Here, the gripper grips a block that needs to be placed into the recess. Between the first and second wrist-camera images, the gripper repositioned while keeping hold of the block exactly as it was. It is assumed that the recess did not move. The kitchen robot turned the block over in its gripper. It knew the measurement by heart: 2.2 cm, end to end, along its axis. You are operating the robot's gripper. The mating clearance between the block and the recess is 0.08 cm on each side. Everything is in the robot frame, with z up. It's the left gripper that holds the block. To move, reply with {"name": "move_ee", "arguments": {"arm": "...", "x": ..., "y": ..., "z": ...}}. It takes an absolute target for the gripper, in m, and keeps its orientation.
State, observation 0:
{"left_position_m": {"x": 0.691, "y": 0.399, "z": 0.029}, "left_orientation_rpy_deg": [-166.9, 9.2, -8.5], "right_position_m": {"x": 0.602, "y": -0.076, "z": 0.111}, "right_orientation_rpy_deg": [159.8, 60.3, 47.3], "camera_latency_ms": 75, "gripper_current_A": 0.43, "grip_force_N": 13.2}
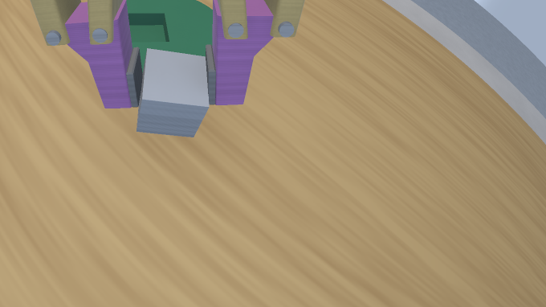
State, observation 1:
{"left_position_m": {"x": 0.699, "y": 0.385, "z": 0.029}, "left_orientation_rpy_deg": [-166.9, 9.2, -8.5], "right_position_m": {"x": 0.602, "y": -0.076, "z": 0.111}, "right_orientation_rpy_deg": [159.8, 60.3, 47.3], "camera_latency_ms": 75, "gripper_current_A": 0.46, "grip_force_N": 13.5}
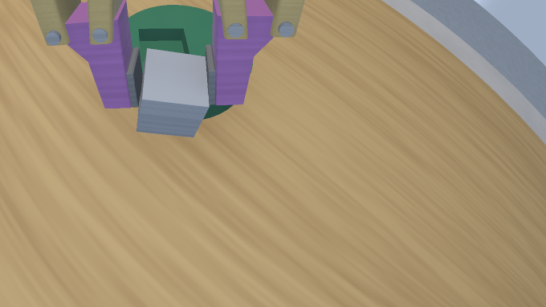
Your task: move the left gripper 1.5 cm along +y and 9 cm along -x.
{"name": "move_ee", "arguments": {"arm": "left", "x": 0.609, "y": 0.400, "z": 0.029}}

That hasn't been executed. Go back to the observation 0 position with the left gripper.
{"name": "move_ee", "arguments": {"arm": "left", "x": 0.691, "y": 0.399, "z": 0.029}}

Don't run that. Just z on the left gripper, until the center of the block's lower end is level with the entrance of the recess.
{"name": "move_ee", "arguments": {"arm": "left", "x": 0.699, "y": 0.385, "z": 0.026}}
